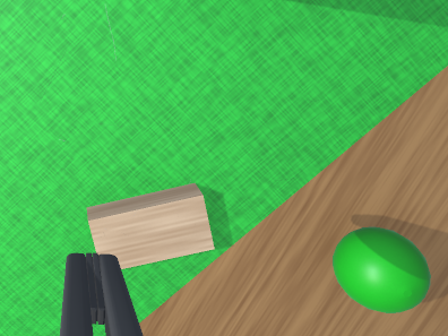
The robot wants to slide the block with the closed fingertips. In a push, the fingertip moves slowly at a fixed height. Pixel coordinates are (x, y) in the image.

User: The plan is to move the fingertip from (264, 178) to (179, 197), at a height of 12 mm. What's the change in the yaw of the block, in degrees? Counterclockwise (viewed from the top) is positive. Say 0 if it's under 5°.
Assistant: 13
